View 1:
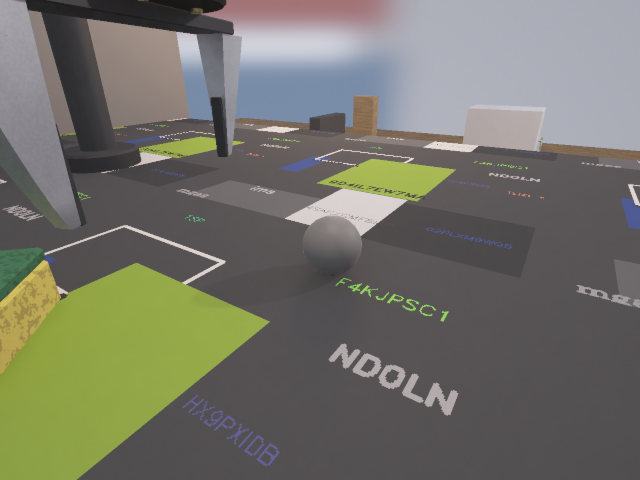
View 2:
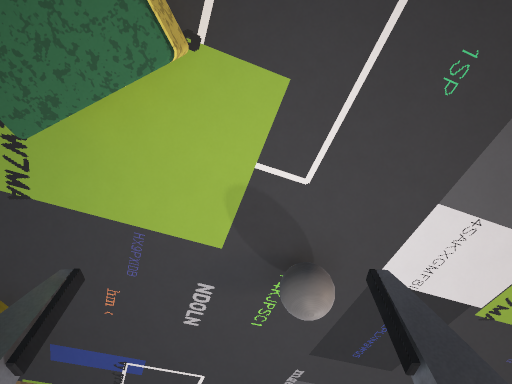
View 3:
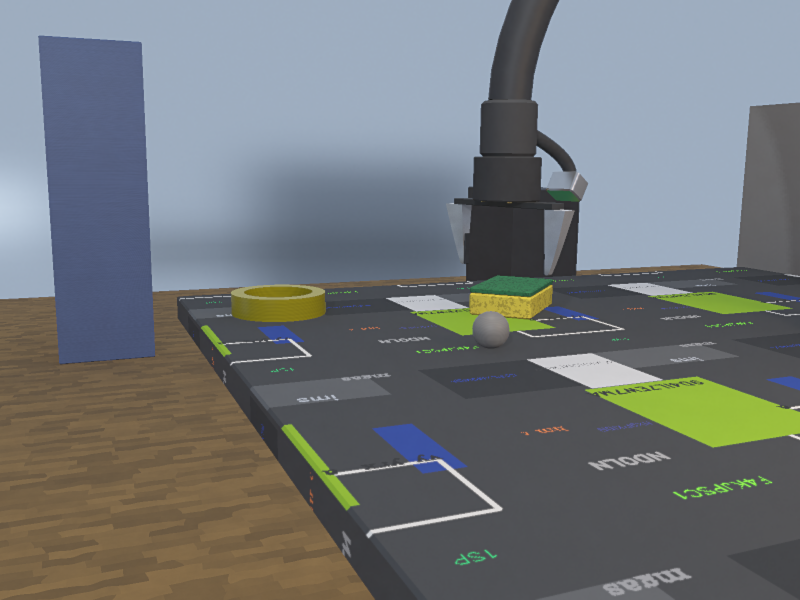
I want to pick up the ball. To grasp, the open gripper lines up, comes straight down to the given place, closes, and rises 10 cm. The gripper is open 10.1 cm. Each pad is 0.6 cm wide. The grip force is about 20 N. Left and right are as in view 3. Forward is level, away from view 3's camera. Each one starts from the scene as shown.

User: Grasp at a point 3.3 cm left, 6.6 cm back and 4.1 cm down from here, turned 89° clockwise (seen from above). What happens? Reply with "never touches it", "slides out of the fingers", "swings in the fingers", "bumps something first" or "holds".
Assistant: slides out of the fingers

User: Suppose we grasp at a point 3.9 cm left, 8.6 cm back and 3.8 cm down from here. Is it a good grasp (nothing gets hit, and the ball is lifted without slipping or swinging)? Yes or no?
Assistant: No

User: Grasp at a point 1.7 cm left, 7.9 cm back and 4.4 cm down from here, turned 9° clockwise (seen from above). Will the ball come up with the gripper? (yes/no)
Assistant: yes

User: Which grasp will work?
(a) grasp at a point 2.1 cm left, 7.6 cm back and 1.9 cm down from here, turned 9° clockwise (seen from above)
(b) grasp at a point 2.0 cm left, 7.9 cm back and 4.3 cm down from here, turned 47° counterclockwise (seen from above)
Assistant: (b)

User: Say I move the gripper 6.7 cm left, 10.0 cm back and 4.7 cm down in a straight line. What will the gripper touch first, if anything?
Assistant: Nothing

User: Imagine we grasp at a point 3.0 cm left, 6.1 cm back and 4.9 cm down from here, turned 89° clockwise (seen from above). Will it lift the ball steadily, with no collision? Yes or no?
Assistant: No

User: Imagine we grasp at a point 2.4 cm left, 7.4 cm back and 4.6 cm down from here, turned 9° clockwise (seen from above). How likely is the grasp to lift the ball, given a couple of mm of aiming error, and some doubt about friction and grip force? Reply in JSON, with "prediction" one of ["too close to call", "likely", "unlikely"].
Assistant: {"prediction": "likely"}

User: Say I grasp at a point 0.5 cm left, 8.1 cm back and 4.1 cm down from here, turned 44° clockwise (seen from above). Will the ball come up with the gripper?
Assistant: No

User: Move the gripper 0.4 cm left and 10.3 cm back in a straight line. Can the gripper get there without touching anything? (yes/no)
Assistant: yes

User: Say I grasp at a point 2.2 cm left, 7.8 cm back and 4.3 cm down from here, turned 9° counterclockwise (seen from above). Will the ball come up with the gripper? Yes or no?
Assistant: Yes
